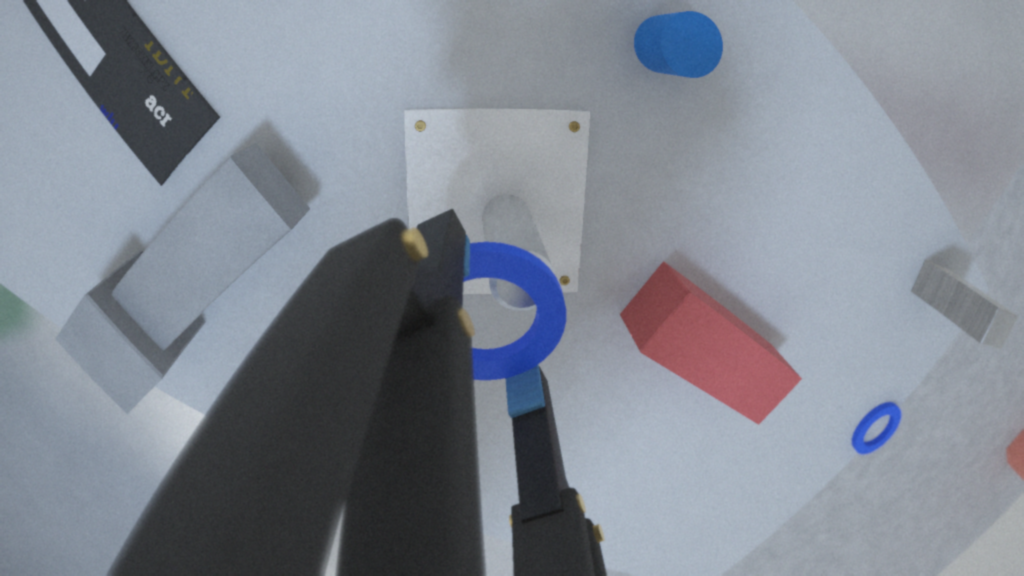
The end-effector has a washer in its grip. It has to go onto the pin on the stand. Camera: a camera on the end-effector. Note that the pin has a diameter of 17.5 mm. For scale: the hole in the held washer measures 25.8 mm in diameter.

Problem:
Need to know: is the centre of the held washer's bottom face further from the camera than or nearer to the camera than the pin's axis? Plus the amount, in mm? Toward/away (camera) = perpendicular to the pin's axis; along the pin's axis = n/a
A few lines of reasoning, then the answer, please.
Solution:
Leading end at (486, 310), pin at (523, 284)
Gap along the axis ≈ 4.7 mm
Pushed straight on, it lands at (485, 301)
Its miss has a component of 10.9 px further from the camera
Scale that way ≈ 3.42 px/mm
Offset = 10.9 / 3.42 = 3.2 mm
Answer: 3.2 mm further
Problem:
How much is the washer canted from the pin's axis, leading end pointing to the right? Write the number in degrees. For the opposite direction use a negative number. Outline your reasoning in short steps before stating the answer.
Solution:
Leading end at (486, 310)
10 mm back along its center line: (486, 334)
If it were straight, that would be at (487, 330)
The difference has a component of 1.9 px to the left
At about 4.2 px/mm, that's 1.9 / 4.2 = 0.5 mm
Its rear end leans asin(0.5 / 10) = 3° that way, so its leading end points to the right
Answer: 3
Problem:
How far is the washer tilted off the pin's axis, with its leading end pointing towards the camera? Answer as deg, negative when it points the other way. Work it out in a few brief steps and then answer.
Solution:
If it were straight, the washer would be seen about 28° from end-on
It's seen about 36° from end-on
Its rear end leans 36 - 28 = 8° further from the camera, so its leading end points nearer to the camera
Answer: 8
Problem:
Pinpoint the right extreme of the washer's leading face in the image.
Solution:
(563, 299)
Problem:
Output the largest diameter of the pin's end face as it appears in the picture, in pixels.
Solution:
53
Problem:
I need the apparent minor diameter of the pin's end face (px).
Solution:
48
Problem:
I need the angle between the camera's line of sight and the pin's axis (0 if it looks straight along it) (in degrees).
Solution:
26
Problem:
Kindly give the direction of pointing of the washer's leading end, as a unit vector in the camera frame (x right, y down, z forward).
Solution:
[-0.06, -0.55, 0.83]
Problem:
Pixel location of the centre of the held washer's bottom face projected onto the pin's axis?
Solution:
(525, 292)
